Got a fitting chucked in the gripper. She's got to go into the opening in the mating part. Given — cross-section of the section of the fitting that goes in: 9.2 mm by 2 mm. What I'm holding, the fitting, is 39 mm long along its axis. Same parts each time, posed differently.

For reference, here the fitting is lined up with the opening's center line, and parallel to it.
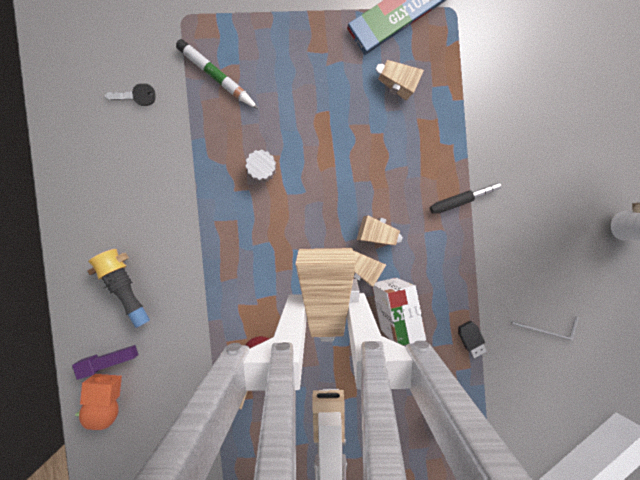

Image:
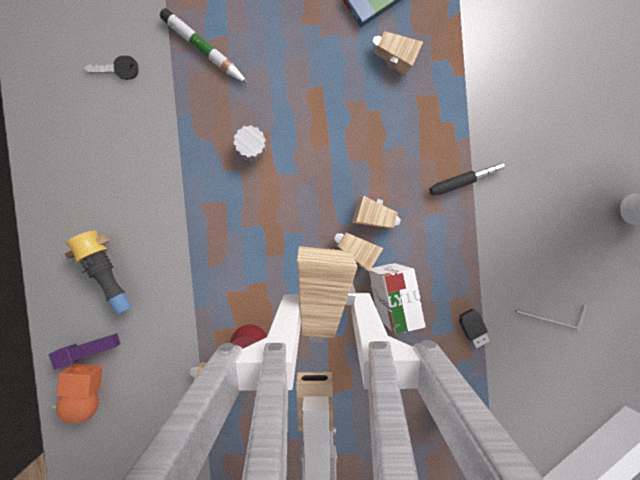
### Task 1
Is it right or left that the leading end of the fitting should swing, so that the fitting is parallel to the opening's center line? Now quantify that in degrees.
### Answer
Right, 7°
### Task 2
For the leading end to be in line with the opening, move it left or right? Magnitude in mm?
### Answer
Left, 1.2 mm
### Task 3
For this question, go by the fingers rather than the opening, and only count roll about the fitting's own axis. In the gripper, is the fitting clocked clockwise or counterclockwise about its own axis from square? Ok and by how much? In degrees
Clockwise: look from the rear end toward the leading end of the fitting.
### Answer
Counterclockwise, 2°
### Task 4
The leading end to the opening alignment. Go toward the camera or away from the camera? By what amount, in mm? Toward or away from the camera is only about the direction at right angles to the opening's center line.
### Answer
Toward, 12.8 mm
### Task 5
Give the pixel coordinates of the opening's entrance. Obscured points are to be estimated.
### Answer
[314, 377]
